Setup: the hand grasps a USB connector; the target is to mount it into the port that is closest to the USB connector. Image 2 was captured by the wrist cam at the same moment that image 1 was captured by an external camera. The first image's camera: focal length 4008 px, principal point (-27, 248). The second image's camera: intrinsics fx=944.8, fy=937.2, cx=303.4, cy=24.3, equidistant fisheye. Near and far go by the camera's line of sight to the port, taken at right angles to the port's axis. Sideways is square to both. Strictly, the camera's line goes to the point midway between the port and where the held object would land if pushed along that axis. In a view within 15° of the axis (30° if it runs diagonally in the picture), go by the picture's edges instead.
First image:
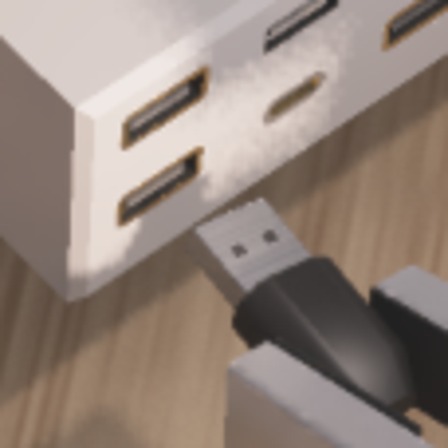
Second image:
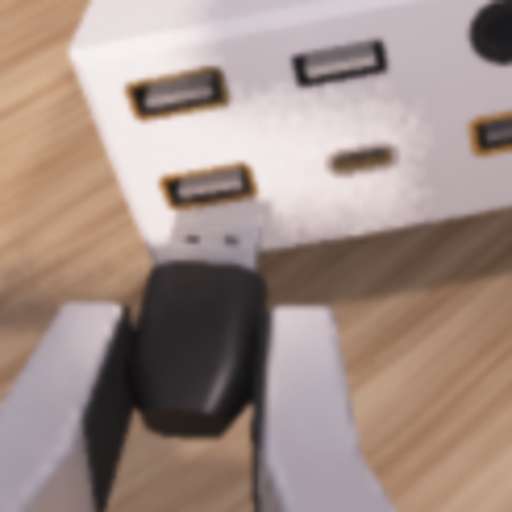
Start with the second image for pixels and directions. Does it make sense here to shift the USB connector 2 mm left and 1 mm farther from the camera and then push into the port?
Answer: No. Swing the USB connector's rear end 2 deg right and 6 deg closer to the camera, pivoting on its tip. Turn it 12 deg counterclockwise, as seen from its rear end. Then make that move, and guide it straight in.
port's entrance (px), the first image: (159, 186)
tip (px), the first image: (223, 222)
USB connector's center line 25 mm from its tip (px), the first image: (340, 363)
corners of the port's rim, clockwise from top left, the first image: (123, 199), (197, 150), (195, 174), (122, 223)
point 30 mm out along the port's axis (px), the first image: (313, 336)
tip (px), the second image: (218, 222)
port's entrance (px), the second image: (208, 186)
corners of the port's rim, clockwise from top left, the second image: (163, 180), (245, 166), (253, 193), (173, 206)
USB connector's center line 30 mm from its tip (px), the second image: (188, 395)
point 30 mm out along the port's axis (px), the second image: (189, 329)
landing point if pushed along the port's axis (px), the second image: (223, 182)
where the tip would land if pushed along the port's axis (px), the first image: (174, 175)
